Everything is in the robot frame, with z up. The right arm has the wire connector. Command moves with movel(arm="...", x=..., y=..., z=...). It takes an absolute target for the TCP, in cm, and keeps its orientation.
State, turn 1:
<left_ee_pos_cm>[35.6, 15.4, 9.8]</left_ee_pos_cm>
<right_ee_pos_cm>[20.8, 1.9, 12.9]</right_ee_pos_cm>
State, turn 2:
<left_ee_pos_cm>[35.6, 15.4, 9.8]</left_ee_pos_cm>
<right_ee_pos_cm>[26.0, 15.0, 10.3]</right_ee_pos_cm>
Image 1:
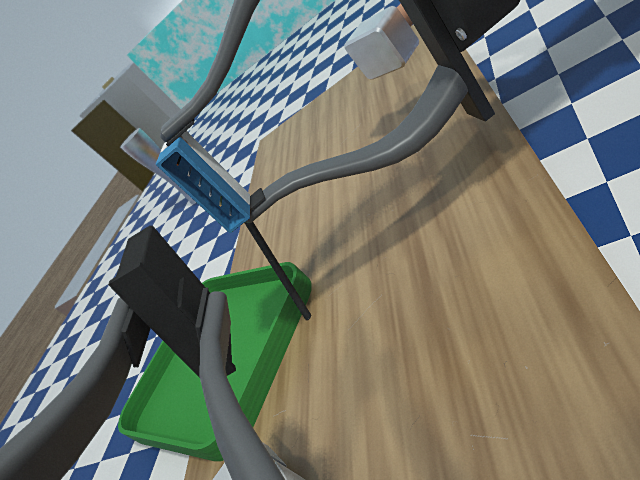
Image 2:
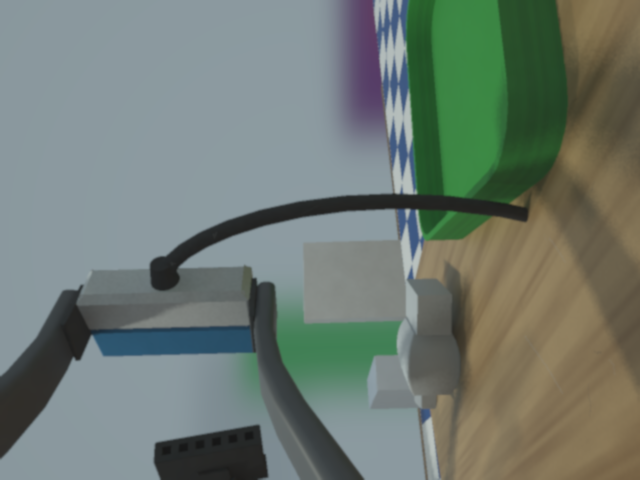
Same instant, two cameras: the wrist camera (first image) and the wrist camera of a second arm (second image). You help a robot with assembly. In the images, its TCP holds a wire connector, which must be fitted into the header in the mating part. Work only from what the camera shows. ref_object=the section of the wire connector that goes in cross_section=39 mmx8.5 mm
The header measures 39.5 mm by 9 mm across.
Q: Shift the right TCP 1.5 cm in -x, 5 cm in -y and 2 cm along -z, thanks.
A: movel(arm="right", x=24.5, y=10.0, z=8.3)

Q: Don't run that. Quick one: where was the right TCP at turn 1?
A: [20.8, 1.9, 12.9]
